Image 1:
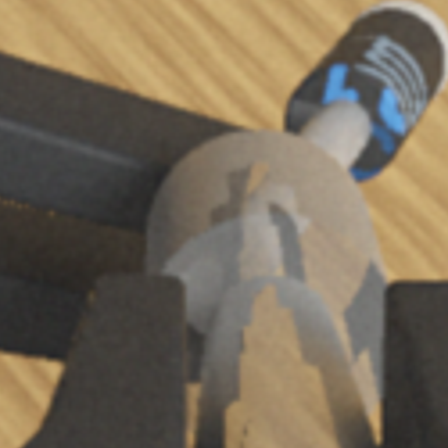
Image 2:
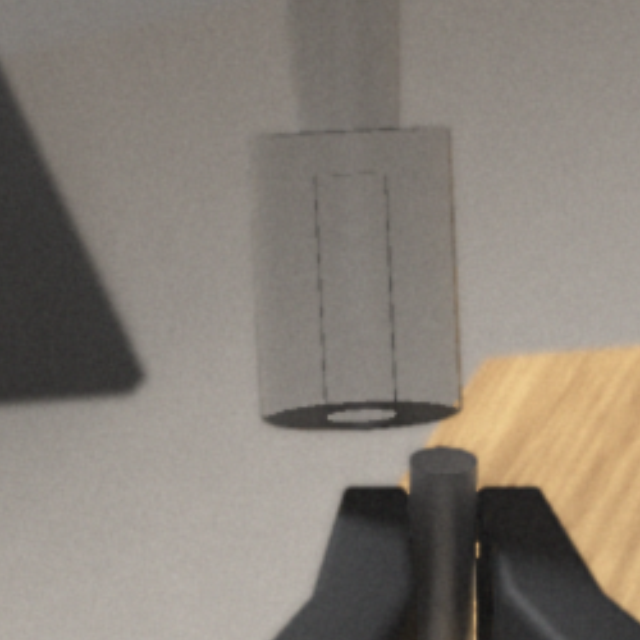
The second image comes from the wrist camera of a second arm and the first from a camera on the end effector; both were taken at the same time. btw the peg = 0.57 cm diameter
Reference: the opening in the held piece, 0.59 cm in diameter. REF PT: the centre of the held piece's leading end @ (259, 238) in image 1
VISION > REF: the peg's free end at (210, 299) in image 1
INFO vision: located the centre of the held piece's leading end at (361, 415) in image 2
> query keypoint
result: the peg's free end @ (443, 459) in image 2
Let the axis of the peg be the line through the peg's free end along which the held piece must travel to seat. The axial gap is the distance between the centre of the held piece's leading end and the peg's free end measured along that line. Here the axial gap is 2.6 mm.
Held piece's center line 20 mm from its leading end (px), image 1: (268, 322)
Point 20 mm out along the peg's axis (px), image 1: (144, 384)
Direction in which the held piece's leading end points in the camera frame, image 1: [0.02, -0.15, 0.99]
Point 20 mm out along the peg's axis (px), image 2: (446, 219)
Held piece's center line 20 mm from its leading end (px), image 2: (349, 170)
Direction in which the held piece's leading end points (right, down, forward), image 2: [0.05, 1.00, 0.06]
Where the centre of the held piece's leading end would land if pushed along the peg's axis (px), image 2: (361, 444)
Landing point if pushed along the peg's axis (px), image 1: (266, 228)
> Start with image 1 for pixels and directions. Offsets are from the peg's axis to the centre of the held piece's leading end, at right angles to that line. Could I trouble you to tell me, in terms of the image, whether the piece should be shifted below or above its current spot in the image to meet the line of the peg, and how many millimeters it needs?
Below, 5.8 mm
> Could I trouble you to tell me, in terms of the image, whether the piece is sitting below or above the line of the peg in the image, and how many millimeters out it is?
Above, 5.8 mm
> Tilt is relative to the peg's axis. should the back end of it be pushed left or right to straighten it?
left
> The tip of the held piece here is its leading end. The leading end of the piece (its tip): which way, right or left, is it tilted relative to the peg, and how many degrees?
Left, 14°
